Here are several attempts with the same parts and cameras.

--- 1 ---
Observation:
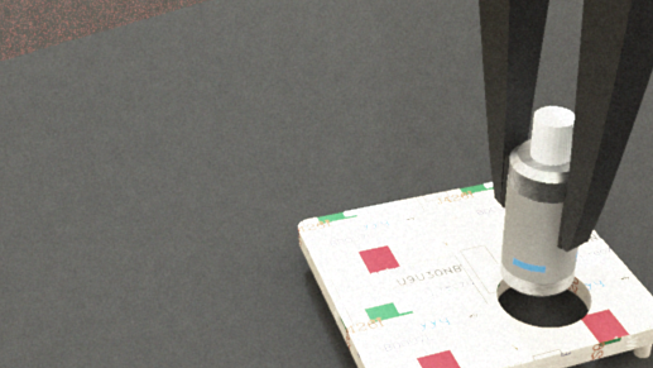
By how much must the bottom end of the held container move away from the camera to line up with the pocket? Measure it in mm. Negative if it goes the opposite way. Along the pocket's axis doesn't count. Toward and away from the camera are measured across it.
1.1
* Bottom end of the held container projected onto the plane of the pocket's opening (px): (534, 297)

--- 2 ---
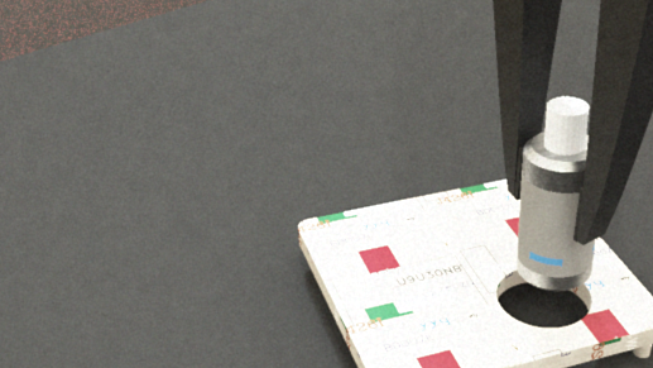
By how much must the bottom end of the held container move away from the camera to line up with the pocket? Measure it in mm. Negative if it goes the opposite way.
1.7
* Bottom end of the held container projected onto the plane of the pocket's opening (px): (550, 300)

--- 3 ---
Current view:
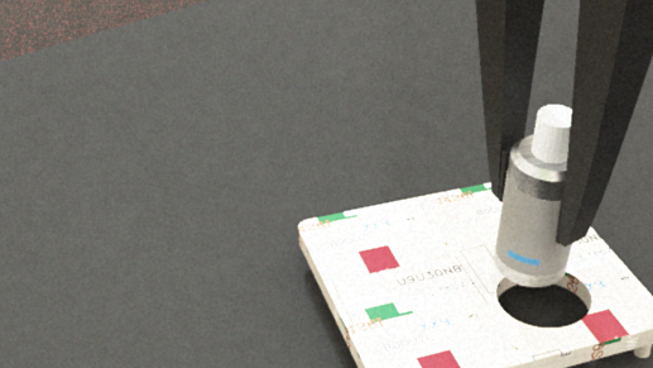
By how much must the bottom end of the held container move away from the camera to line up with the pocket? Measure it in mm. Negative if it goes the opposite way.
-5.0
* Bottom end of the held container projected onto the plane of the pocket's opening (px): (527, 283)

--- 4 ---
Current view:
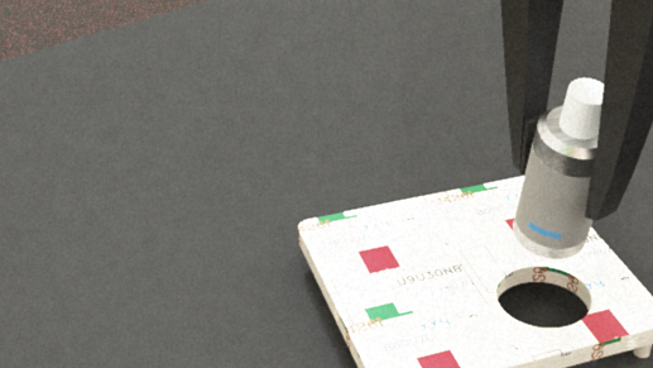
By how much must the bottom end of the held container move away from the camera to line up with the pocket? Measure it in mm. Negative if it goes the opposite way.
-6.6
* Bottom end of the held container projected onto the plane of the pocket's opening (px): (542, 282)

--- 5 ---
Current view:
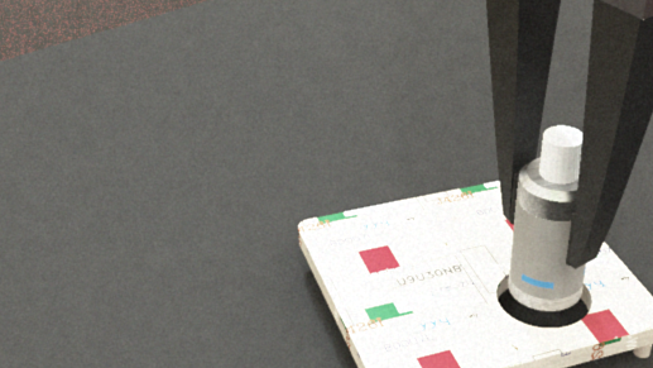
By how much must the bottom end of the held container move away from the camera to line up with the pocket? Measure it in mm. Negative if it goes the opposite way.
0.0
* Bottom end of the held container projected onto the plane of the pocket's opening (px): (543, 296)
